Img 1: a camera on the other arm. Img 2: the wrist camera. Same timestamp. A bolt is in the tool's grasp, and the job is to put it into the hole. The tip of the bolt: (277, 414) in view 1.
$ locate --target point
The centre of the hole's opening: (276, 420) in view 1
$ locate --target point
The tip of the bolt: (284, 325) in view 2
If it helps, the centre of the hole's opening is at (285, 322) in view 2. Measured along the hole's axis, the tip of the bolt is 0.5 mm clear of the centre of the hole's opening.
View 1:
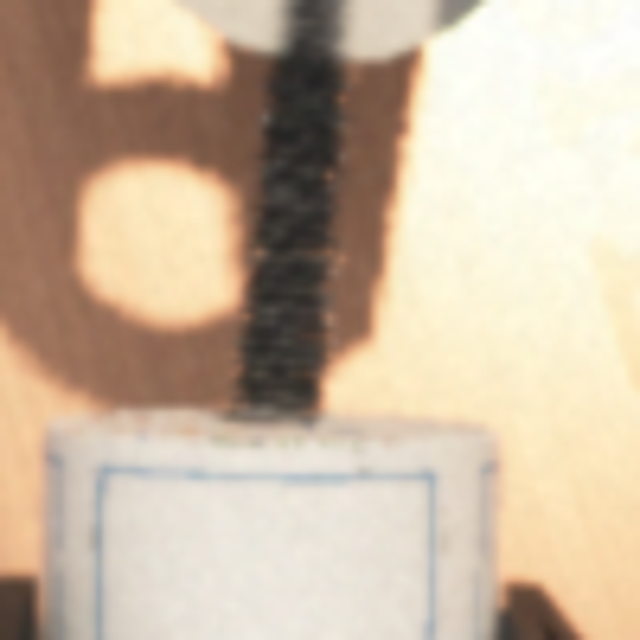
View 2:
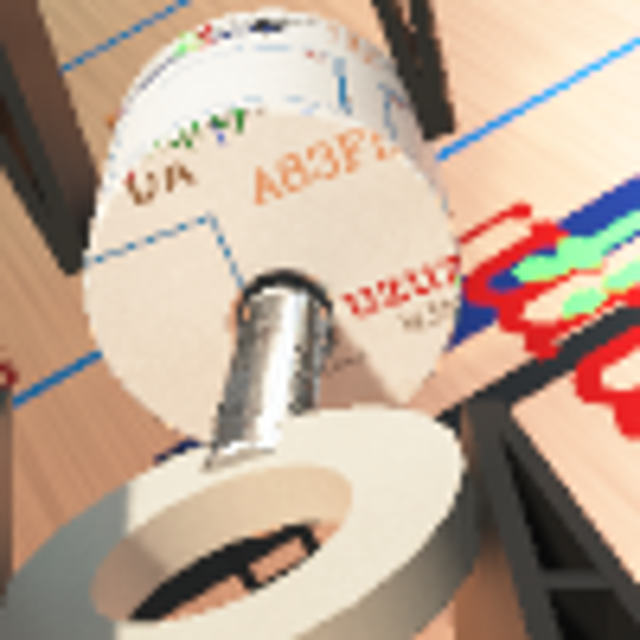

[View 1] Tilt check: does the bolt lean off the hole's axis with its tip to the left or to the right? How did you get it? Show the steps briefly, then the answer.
Tip at (277, 414)
30 mm back along its center line: (314, 13)
If it were straight, that would be at (284, 14)
The difference has a component of 29.8 px to the right
At about 13.43 px/mm, that's 29.8 / 13.43 = 2.2 mm
Its rear end leans asin(2.2 / 30) = 4° that way, so its tip points to the left
Answer: Left
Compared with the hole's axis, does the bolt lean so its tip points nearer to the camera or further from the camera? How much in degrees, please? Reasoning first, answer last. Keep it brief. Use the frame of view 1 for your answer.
If it were straight, the bolt would be seen about 86° from end-on
It's seen about 83° from end-on
Its rear end leans 86 - 83 = 3° nearer to the camera, so its tip points further from the camera
Answer: 3 degrees further
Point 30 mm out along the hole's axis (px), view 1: (283, 20)
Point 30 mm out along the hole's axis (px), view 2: (289, 483)
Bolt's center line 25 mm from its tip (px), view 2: (259, 448)
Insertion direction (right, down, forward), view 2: [0.01, -0.32, 0.95]
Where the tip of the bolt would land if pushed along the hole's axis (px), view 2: (284, 322)
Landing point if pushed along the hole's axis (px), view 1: (277, 420)
